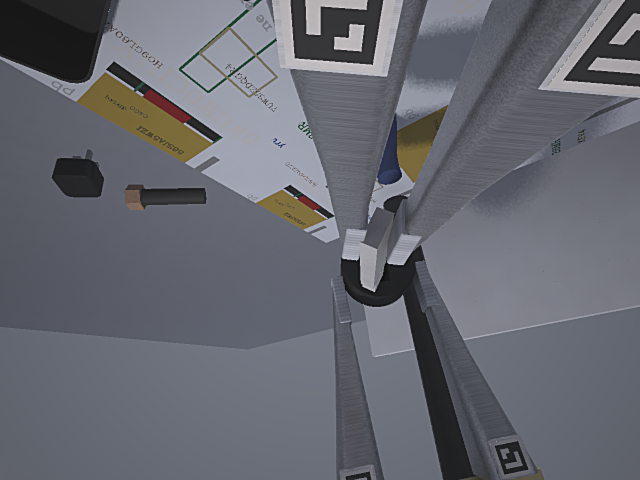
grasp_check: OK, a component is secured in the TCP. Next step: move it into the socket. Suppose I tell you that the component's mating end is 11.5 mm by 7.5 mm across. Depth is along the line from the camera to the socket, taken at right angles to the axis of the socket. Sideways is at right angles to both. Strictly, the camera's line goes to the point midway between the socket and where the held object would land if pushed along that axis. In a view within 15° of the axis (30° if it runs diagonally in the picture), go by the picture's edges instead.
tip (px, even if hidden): [372, 280]
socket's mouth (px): [381, 271]
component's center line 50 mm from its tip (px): [375, 249]
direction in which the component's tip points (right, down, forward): [0.12, 0.39, 0.91]
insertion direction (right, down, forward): [0.04, 0.40, 0.92]
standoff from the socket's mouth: 11.3 mm
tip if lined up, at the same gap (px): [384, 265]
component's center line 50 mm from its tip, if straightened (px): [384, 247]
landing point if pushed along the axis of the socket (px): [370, 286]

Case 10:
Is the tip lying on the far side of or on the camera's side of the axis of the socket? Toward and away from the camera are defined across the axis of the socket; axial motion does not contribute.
camera's side

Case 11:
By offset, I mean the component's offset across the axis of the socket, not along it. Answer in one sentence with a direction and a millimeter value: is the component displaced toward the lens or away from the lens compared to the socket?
It is displaced 11.2 mm toward the lens.

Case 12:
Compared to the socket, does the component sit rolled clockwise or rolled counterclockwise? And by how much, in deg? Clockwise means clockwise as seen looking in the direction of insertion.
clockwise, 32°

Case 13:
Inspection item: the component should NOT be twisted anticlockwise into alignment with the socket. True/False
False

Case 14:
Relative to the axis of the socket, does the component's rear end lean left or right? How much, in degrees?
left, 4°

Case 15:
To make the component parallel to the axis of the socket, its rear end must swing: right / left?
right

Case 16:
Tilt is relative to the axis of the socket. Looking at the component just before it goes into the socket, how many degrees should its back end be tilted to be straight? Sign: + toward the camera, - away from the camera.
-2°

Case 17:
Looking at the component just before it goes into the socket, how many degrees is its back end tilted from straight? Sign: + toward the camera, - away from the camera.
+2°

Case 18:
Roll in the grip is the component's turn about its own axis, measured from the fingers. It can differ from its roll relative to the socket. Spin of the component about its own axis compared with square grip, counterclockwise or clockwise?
clockwise
